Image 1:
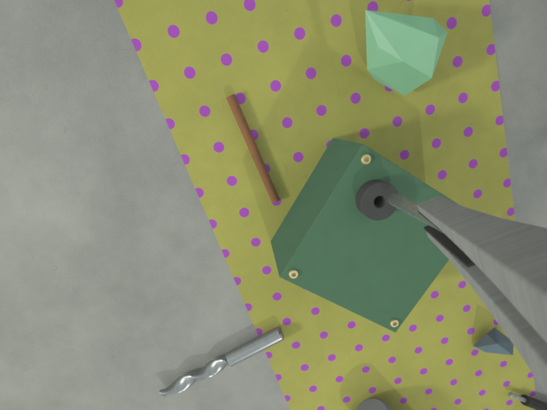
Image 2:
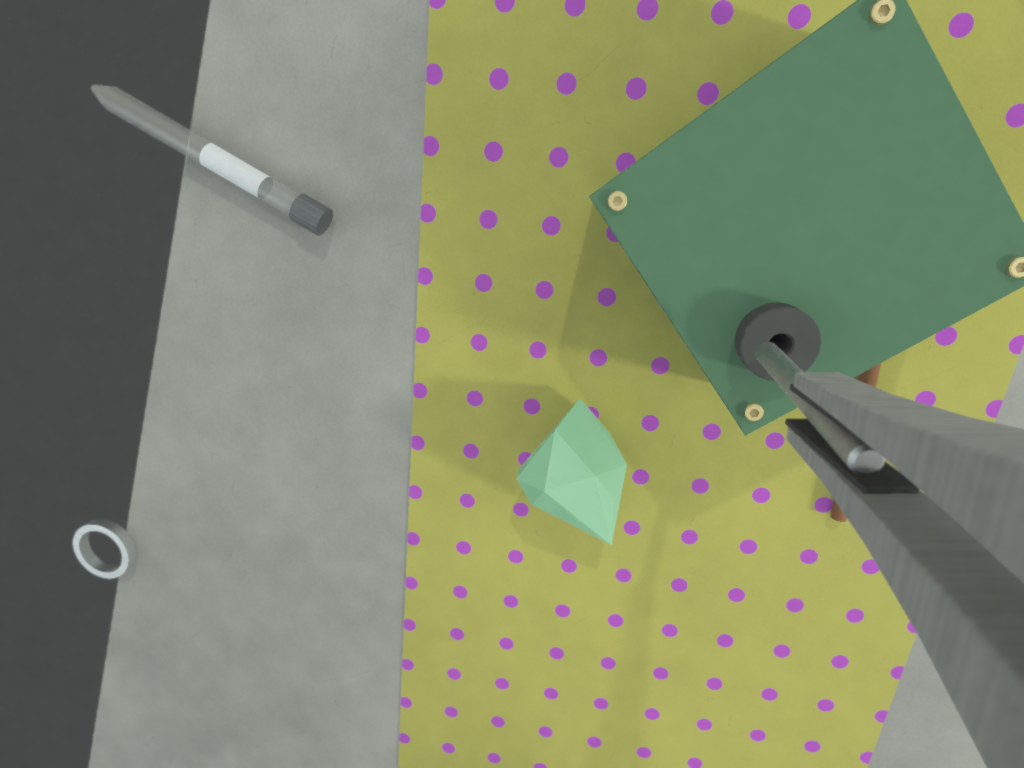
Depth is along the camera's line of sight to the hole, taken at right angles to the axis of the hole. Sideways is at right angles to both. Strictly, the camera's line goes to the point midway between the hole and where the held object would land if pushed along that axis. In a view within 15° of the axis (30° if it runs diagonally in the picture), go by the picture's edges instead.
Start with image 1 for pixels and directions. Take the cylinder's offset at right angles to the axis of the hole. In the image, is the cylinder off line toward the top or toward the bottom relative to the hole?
Toward the top

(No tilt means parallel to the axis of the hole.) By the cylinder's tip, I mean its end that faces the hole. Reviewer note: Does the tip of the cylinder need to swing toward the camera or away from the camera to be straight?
The tip needs to swing 4° toward the camera.

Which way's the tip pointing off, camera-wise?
Away from the camera.

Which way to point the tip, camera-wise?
Toward the camera.

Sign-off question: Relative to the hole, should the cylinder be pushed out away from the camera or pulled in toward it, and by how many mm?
In toward the camera, 2.2 mm

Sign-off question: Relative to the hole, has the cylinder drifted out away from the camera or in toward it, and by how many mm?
Out away from the camera, 2.2 mm

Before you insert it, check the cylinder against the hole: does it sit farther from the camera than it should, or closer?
Farther
